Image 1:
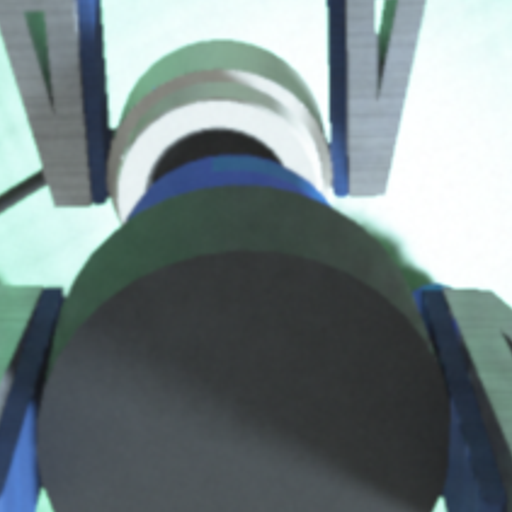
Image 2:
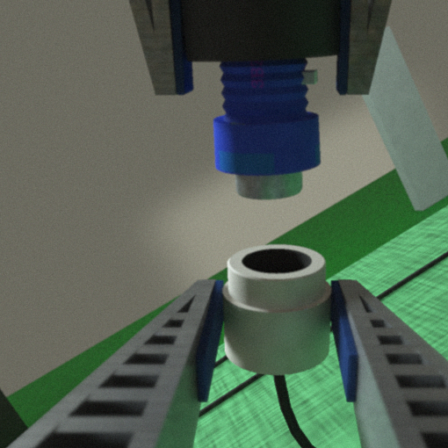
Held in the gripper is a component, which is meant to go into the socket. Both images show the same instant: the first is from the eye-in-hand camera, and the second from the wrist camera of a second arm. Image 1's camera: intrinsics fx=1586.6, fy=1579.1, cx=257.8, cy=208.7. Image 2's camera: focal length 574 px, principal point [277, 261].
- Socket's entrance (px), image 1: [218, 198]
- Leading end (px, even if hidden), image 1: [231, 247]
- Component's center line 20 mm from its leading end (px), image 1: [236, 319]
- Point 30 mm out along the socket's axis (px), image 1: [213, 294]
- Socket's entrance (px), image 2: [276, 260]
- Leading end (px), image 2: [269, 191]
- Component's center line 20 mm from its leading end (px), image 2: [265, 102]
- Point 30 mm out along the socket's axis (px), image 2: [276, 136]
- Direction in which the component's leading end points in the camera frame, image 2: [0.04, 0.93, 0.37]
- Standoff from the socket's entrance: 17.4 mm
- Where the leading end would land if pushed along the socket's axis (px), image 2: [270, 260]
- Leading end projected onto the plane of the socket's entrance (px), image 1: [232, 195]
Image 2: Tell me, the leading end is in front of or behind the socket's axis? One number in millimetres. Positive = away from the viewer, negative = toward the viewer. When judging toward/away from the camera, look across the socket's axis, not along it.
-0.2
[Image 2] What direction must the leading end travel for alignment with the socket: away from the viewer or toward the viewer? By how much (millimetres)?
0.2 mm away
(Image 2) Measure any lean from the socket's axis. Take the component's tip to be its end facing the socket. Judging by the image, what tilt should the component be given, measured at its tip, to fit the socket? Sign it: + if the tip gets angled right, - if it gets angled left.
-2°
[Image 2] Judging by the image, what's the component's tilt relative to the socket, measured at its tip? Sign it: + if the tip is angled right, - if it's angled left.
2°
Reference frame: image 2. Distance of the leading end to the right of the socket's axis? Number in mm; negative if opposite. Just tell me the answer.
-1.6
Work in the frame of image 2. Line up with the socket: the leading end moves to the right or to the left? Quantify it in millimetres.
1.6 mm right
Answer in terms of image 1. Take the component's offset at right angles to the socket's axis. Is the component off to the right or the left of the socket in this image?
The right
